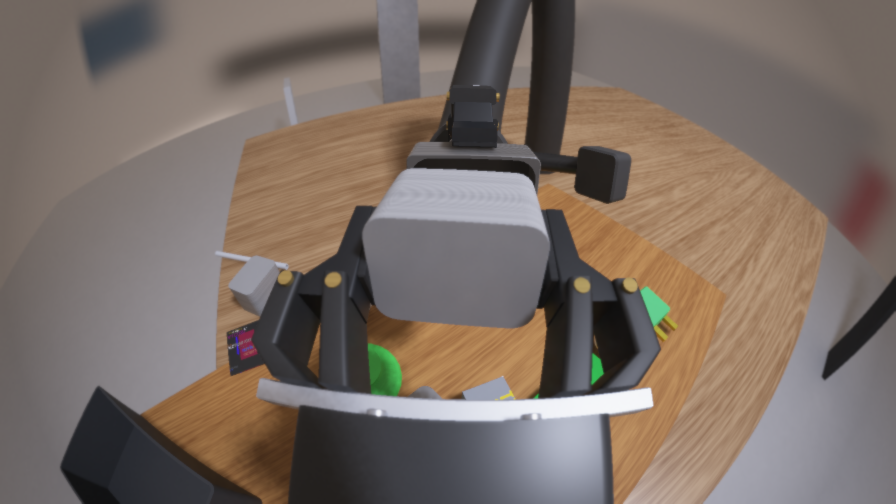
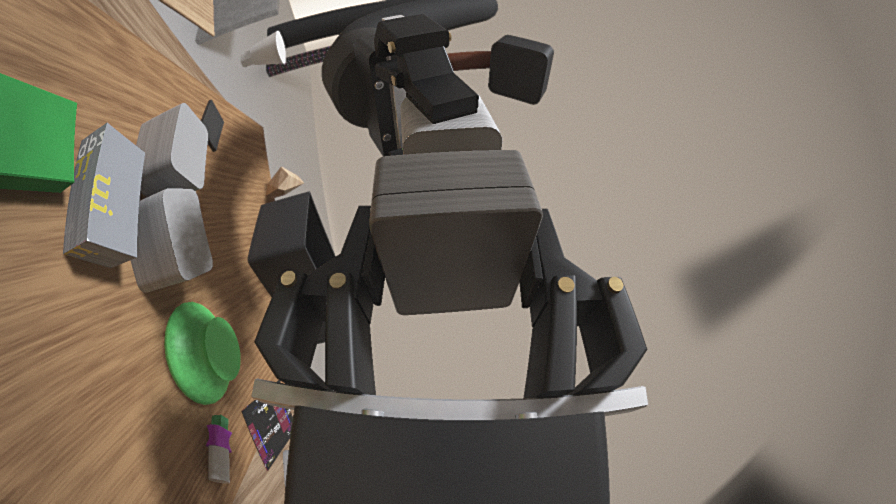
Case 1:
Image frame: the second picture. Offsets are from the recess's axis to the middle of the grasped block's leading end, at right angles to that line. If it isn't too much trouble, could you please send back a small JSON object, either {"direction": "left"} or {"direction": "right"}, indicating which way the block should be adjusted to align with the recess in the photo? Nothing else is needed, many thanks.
{"direction": "left"}
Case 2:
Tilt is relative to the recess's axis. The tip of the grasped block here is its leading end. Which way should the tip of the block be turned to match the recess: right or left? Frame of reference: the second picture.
Left
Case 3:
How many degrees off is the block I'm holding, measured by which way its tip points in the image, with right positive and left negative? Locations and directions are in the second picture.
4°
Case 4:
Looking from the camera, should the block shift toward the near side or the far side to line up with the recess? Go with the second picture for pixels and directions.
Near side
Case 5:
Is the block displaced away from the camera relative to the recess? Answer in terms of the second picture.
Yes
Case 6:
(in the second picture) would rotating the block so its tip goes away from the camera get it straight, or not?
yes
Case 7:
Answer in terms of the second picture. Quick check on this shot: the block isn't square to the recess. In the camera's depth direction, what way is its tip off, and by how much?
Toward the camera, 4°
